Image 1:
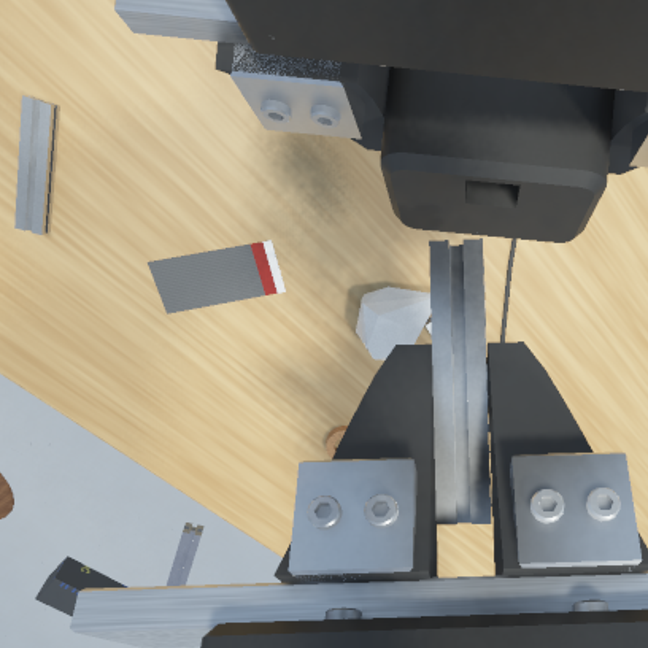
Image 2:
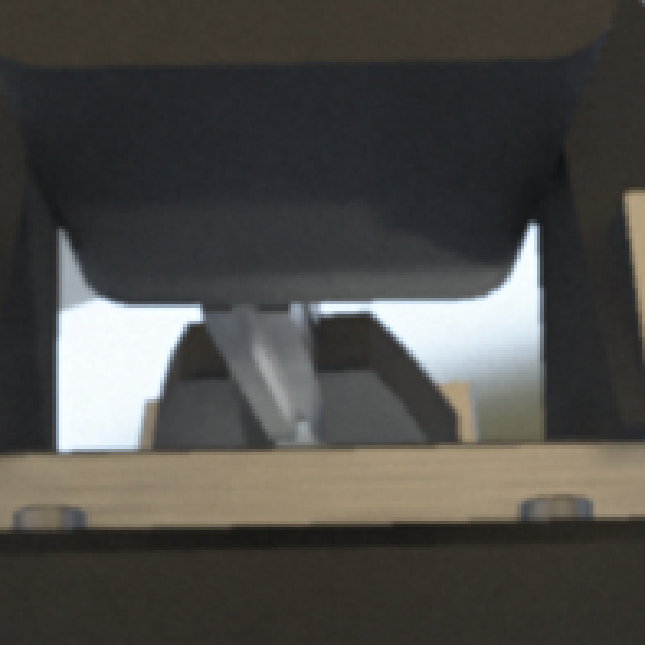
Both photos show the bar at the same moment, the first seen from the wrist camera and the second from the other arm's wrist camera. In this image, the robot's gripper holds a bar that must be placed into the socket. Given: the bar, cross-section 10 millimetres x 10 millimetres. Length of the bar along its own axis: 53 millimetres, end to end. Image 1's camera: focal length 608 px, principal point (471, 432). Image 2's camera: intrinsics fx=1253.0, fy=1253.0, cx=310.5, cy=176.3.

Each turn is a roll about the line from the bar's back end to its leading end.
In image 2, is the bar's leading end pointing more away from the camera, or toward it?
toward
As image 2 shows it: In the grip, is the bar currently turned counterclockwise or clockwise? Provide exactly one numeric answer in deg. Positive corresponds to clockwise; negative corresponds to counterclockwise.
4
